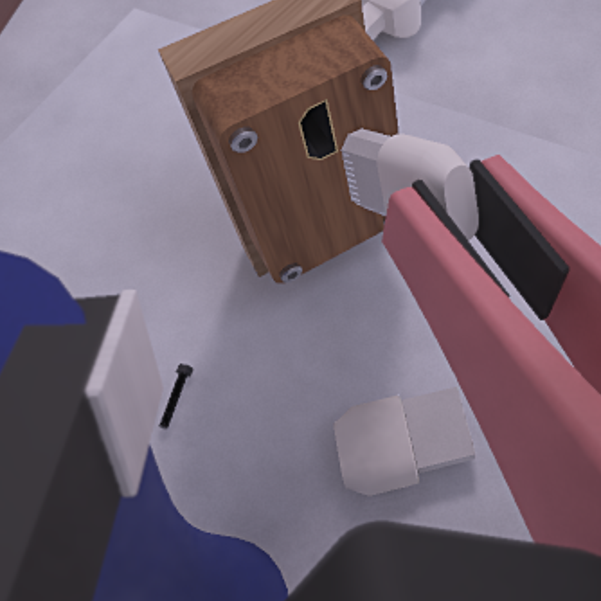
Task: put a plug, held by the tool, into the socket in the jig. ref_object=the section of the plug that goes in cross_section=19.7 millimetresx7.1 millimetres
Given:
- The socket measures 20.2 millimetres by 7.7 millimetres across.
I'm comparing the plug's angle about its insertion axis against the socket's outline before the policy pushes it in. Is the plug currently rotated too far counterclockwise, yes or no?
No.

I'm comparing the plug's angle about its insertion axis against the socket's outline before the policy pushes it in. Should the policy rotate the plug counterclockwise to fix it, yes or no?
Yes.

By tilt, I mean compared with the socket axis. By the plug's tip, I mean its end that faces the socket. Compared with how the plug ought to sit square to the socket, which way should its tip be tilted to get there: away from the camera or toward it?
Toward it

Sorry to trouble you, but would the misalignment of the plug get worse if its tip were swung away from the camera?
Yes

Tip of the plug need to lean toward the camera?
Yes

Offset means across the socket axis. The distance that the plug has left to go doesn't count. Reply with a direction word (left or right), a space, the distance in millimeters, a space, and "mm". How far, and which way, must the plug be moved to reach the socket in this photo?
left 3 mm

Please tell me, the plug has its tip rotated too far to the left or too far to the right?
Too far to the left.
